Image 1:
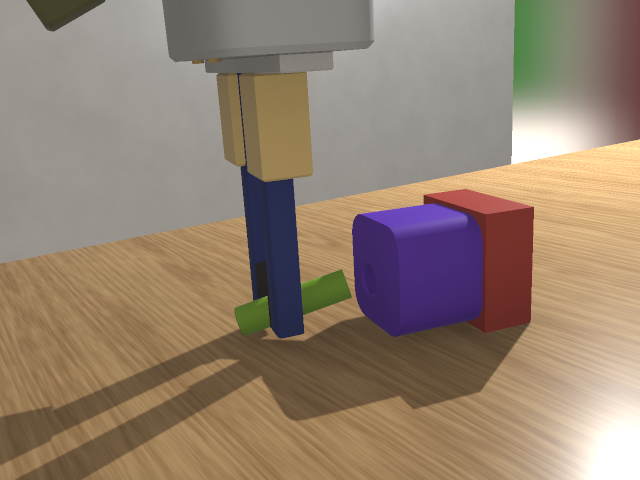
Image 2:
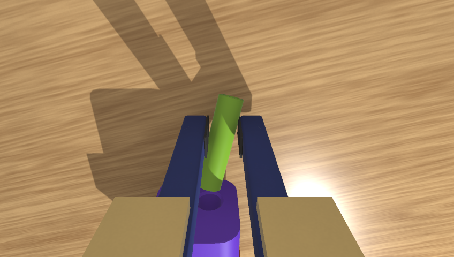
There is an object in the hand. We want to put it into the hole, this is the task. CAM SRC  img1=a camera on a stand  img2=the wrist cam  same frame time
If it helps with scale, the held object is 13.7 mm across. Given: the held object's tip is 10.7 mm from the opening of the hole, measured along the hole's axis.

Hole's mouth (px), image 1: (368, 279)
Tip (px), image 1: (346, 283)
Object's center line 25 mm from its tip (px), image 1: (294, 302)
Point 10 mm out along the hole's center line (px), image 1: (348, 283)
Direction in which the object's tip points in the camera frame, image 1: [0.94, -0.34, 0.01]
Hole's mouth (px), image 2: (209, 200)
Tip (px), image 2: (208, 185)
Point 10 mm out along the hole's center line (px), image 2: (208, 186)
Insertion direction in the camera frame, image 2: [0.00, 0.89, 0.45]
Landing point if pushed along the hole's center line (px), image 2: (209, 200)
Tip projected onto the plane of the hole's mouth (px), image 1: (368, 279)

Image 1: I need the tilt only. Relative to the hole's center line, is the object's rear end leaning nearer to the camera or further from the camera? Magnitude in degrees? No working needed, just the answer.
Further, 19°

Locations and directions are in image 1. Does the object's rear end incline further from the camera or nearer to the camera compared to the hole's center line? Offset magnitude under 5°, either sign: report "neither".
Further

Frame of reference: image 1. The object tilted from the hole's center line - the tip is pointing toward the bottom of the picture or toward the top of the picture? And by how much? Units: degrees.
Up, 9°
